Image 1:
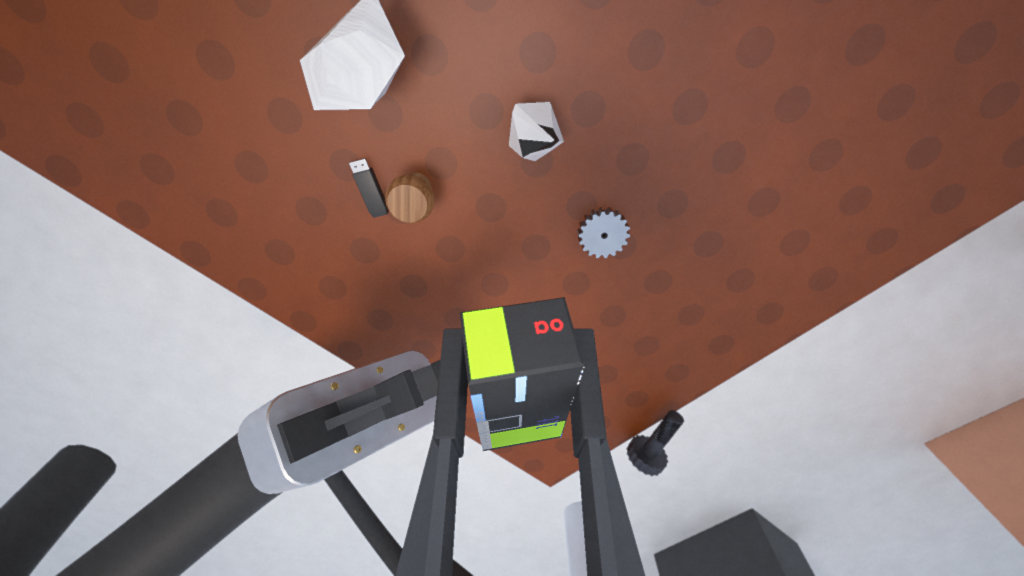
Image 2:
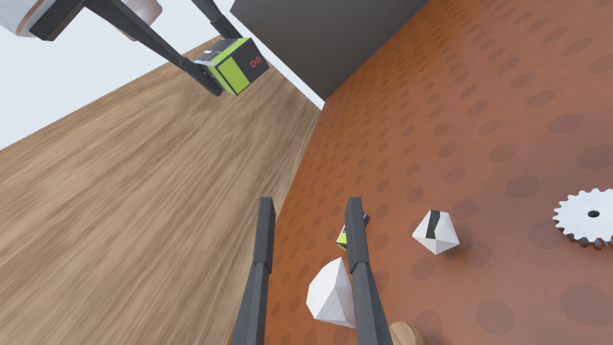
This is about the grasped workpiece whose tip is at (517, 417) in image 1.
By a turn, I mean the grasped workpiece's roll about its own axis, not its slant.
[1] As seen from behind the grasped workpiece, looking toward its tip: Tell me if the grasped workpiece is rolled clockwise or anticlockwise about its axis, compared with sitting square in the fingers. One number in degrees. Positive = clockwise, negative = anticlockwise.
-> -9.8
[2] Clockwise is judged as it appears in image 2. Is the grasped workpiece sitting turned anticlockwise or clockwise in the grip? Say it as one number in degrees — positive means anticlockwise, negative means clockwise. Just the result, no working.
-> -9.8
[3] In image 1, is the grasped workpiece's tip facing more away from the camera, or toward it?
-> Away
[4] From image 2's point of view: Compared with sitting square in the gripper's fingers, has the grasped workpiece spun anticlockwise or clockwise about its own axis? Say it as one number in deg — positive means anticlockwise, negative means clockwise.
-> -9.8
